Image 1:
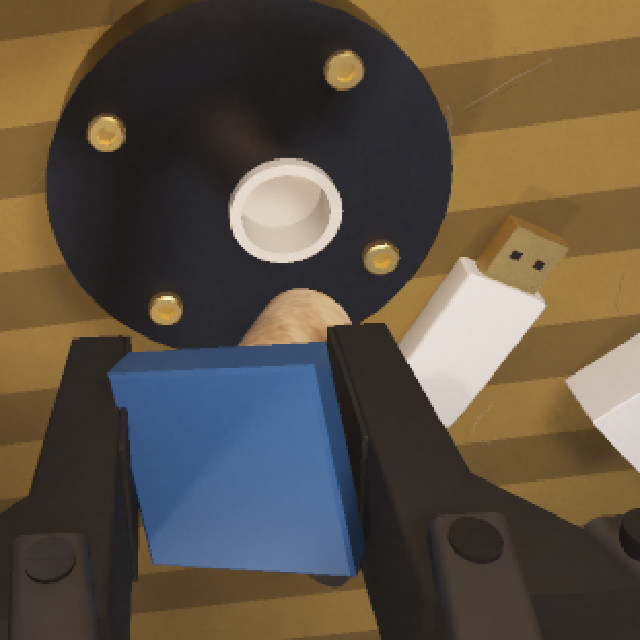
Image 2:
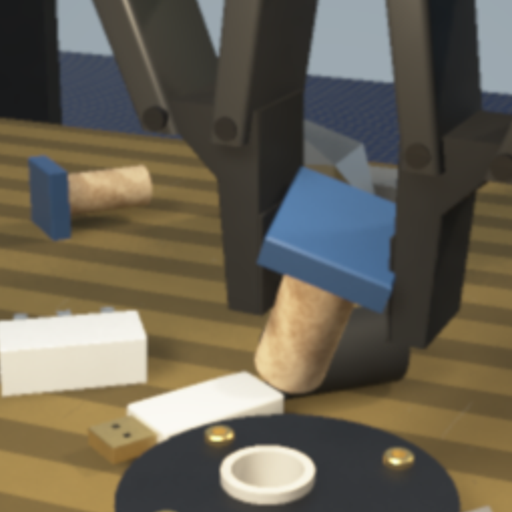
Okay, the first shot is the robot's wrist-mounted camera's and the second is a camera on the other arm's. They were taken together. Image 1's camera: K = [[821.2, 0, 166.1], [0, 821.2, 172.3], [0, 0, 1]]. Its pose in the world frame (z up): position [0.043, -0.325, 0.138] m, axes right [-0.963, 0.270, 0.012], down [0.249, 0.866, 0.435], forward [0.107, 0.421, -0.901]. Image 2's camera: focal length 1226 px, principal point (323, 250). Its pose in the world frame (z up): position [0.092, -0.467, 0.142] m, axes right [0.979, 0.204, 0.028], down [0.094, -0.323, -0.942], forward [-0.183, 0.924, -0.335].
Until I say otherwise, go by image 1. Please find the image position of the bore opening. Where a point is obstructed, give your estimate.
(286, 215)
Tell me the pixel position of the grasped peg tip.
(306, 334)
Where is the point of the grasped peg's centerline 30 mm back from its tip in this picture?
(250, 432)
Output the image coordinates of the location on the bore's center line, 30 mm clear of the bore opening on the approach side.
(318, 322)
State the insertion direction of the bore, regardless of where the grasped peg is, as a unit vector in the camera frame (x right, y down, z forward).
[-0.01, -0.43, 0.90]
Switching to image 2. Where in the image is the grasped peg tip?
(290, 365)
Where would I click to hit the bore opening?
(267, 468)
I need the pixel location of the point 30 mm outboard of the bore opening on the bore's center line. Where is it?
(269, 332)
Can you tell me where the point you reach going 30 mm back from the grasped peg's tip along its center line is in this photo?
(331, 260)
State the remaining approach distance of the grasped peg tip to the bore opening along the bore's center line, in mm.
18 mm
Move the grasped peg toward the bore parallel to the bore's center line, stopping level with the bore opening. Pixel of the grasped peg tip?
(288, 445)
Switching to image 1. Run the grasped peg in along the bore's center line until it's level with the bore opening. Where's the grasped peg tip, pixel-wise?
(288, 269)
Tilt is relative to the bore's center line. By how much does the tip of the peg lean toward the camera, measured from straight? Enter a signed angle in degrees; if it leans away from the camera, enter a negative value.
-19°
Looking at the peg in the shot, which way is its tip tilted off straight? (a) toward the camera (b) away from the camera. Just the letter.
b
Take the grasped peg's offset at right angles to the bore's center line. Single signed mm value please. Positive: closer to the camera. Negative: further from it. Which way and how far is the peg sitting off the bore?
-10
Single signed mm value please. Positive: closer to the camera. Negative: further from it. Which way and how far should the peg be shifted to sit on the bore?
10
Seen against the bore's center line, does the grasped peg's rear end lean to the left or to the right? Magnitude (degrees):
left, 18 degrees
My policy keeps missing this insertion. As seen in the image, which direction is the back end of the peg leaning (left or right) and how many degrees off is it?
Left, 18 degrees
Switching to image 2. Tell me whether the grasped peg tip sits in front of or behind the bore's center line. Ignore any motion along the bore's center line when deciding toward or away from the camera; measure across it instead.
behind
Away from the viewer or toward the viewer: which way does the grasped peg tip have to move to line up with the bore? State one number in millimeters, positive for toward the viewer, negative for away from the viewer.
10
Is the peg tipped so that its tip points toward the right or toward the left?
Its tip points toward the left.
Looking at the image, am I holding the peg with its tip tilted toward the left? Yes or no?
Yes
